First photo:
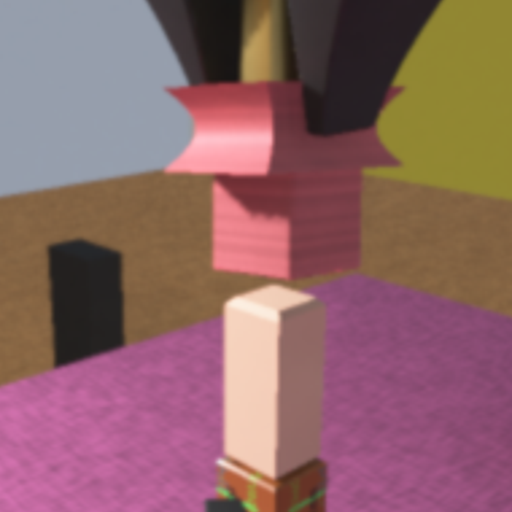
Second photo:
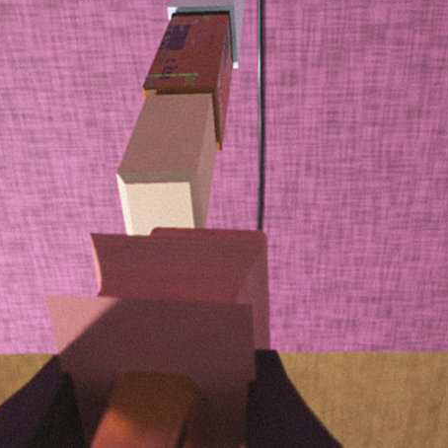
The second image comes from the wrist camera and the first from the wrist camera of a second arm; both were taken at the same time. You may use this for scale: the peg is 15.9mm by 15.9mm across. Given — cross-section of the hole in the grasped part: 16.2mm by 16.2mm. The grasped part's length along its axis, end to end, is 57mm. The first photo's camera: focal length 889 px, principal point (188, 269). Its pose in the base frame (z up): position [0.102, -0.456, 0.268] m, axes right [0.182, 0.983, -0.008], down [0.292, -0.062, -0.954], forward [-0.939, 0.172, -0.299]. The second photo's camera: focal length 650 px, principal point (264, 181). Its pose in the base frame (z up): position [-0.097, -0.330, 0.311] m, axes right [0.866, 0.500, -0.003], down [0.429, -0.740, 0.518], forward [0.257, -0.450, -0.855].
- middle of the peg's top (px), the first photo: (275, 297)
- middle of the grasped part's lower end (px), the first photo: (287, 268)
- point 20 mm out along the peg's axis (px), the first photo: (277, 210)
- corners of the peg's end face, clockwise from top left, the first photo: (236, 297), (274, 284), (315, 297), (278, 311)
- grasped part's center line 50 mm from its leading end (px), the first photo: (288, 16)
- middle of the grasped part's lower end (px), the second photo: (212, 277)
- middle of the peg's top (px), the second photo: (160, 210)
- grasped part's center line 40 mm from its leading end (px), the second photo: (155, 442)
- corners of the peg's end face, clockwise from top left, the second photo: (124, 184), (188, 182), (194, 235), (133, 236)
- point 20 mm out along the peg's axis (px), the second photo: (144, 274)
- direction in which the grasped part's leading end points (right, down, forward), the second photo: [0.12, -0.43, 0.89]
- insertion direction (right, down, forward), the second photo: [0.00, -0.52, 0.86]
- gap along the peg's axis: 11.0 mm
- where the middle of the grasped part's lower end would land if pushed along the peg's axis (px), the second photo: (215, 243)
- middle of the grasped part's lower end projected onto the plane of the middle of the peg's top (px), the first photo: (285, 318)
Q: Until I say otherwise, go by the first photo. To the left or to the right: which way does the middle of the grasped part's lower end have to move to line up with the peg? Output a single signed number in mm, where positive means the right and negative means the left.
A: -2.3
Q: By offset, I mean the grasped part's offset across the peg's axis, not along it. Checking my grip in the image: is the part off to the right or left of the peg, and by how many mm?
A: Right, 2.3 mm
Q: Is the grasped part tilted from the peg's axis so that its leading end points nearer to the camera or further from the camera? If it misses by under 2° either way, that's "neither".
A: nearer
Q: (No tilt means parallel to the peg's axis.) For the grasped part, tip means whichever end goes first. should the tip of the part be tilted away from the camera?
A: yes
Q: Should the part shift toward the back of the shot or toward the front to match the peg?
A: Toward the back
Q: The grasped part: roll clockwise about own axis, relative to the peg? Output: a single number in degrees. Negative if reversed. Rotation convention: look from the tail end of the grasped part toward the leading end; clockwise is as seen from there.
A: 0
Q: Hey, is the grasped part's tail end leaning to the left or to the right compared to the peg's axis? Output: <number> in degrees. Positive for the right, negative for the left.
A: -1
